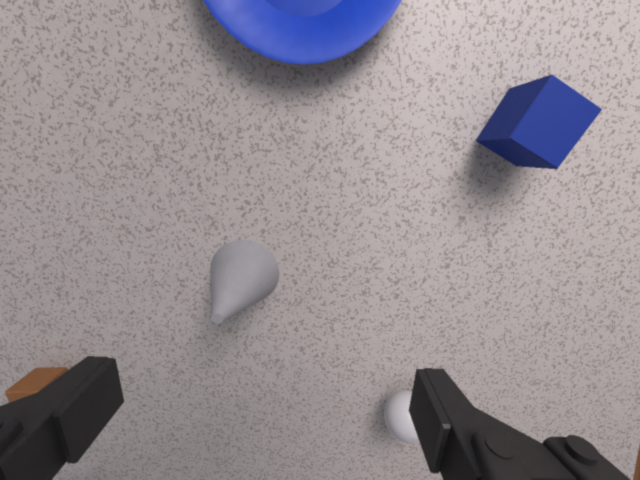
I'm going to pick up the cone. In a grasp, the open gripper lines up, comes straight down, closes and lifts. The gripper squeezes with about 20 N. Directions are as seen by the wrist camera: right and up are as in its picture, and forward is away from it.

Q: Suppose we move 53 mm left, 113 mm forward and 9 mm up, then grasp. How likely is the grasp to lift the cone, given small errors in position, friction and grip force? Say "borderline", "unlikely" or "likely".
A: unlikely
